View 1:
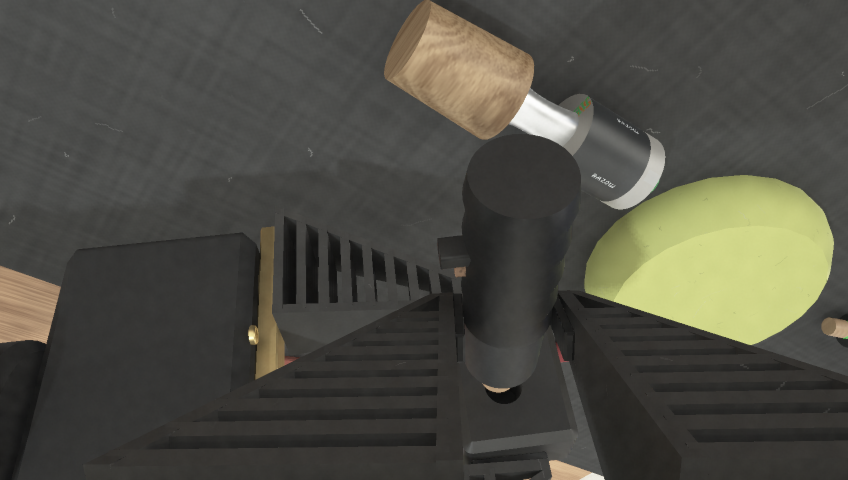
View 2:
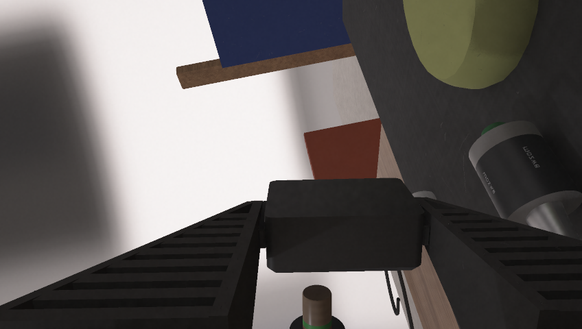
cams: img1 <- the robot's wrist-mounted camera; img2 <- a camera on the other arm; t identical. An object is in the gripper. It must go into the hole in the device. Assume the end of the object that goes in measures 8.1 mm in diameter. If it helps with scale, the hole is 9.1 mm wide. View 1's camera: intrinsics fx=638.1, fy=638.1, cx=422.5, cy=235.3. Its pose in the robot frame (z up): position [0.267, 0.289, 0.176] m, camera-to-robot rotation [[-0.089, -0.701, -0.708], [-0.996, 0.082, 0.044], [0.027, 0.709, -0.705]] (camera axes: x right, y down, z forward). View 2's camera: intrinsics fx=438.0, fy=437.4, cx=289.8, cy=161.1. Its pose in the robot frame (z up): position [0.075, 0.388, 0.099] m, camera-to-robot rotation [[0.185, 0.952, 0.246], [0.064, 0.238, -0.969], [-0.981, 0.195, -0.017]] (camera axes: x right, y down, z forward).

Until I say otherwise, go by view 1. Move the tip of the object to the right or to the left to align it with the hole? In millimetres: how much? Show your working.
Leading end at [497, 376], hole at [503, 386]
Gap along the axis ≈ 10.7 mm
Pushed straight in, it lands at [495, 394]
Its miss has a component of 7.1 px to the left
Scale that way ≈ 4.17 px/mm
Offset = 7.1 / 4.17 = 1.7 mm
Answer: 1.7 mm right
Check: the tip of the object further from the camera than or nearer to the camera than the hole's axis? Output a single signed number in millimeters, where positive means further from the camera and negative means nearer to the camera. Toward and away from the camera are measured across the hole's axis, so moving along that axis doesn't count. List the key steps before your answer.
View 1: leading end at [497, 376], hole at [503, 386]
View 2: leading end at [316, 292], hole at [322, 253]
Let g be the gap along the axis, d the offset away from view 1's camera, and s the offset to the right in view 1
s ≈ -1.7 mm
In view 1 it looks 1.9 mm out along the axis: 0.39 g + 0.92 d + 0.01 s = 1.9
In view 2 it looks 10.6 mm out along the axis: 0.88 g - 0.17 d - 0.44 s = 10.6
Solving: g = 10.7 mm, d = -2.5 mm
Answer: -2.5
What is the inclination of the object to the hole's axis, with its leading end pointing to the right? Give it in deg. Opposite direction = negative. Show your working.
Leading end at [497, 376]
50 mm back along its center line: [513, 253]
If it were straight, that would be at [513, 253]
The difference has a component of 0.0 px to the right
At about 6.13 px/mm, that's 0.0 / 6.13 = 0.0 mm
Its back end leans asin(0.0 / 50) = 0° that way
Answer: 0
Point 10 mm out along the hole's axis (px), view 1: [506, 369]
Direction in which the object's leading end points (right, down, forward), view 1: [0.04, 0.58, 0.81]
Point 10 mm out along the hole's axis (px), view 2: [322, 285]
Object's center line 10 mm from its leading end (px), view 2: [317, 323]
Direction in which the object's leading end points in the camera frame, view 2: [-0.03, -0.96, -0.28]
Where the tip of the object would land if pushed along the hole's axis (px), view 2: [316, 257]
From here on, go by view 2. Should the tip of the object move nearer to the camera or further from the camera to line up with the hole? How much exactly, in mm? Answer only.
2.4 mm further
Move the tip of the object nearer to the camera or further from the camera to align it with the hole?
Further
